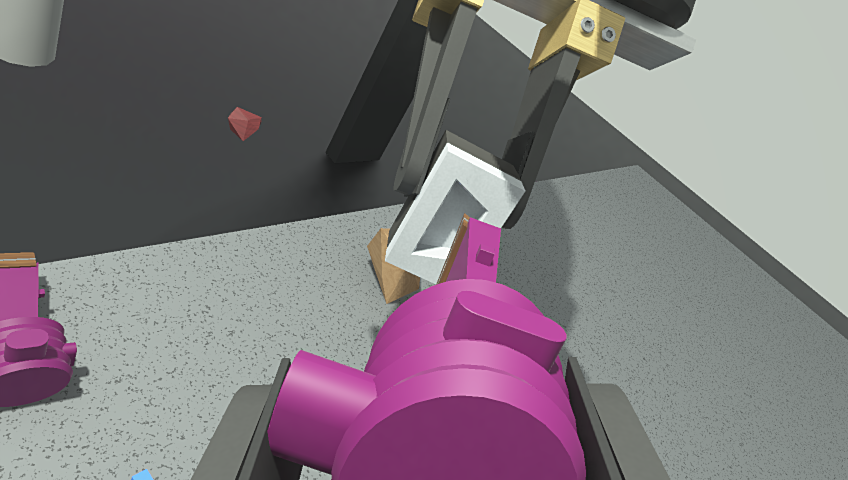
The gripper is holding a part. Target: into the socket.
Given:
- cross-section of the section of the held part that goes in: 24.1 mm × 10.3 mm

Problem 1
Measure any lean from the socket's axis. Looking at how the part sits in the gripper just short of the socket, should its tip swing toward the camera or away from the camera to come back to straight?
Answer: Its tip should swing 7.1° toward the camera.
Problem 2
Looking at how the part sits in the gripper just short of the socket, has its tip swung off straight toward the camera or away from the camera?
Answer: Its tip has swung 7.1° away from the camera.
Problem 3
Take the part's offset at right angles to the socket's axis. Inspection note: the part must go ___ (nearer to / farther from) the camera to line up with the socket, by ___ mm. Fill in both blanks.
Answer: Farther from, 5 mm
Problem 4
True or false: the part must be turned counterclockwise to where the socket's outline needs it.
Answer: False
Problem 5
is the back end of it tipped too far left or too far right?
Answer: left
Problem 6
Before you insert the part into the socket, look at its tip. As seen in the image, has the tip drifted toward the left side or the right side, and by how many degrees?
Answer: The right side, 4.3 degrees
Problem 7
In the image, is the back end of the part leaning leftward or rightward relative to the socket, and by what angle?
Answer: Leftward, 4.3°
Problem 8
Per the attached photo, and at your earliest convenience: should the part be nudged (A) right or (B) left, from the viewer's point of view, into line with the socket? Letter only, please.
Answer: B
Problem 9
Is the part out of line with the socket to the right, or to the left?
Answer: right
